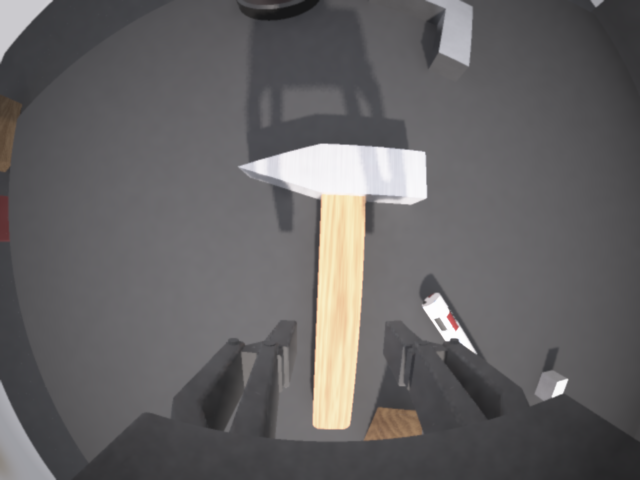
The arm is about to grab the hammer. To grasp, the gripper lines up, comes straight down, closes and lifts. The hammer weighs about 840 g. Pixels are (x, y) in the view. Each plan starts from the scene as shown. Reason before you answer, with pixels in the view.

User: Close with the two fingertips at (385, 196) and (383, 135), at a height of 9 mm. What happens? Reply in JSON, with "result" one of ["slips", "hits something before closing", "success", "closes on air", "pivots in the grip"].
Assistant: Way in: a finger hits the hammer at (378, 194).
Answer: {"result": "hits something before closing"}

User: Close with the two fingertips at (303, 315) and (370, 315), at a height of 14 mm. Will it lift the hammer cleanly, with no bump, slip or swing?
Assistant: Way in: clear.
The fingers overlap it by 10 mm from their tips.
Width at the pads: 28 mm
Once gripped, the pads press on it head-on.
Weight: about 840 g
Center of mass: (348, 187), 90 mm horizontally from the middle of where it's gripped
That's more twist than the pads can resist.
Answer: No

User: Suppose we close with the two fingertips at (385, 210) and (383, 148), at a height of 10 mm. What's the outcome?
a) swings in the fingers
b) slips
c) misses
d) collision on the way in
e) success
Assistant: Way in: clear.
The fingers overlap it by 22 mm from their tips.
Width at the pads: 31 mm
Once gripped, the pads press on it head-on.
Weight: about 840 g
Center of mass: (348, 187), 28 mm horizontally from the middle of where it's gripped
The pads can hold that.
Answer: e
